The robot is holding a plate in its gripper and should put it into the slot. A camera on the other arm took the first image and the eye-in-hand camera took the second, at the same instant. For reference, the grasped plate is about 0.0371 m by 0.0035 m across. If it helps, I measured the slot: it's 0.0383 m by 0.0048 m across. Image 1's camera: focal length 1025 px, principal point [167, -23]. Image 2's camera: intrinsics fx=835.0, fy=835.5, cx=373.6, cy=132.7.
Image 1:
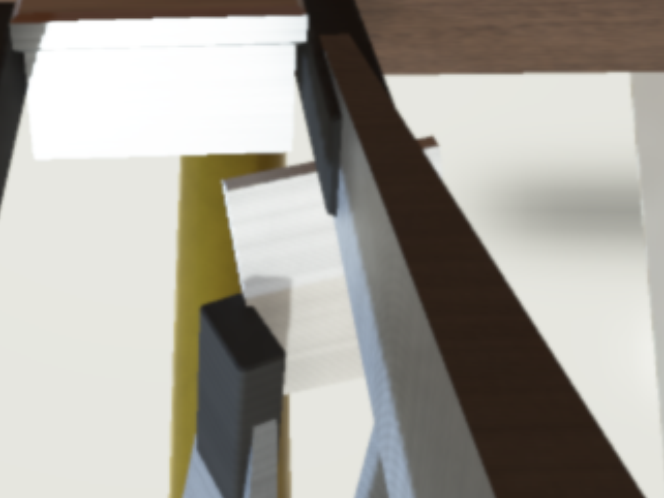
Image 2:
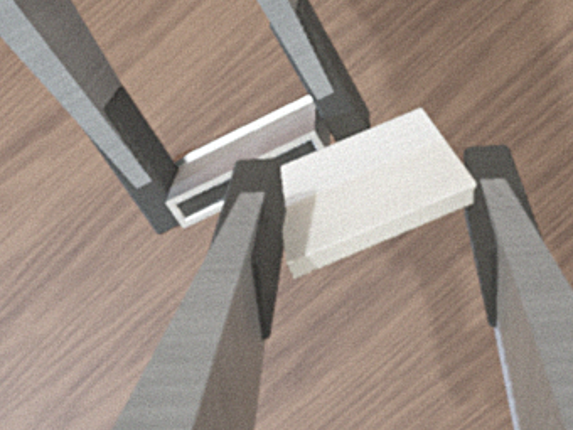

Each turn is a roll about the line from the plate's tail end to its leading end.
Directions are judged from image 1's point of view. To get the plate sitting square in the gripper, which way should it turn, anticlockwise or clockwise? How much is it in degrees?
Anticlockwise, 18°

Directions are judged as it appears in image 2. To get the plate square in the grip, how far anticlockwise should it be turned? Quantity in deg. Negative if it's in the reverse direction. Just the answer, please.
-18
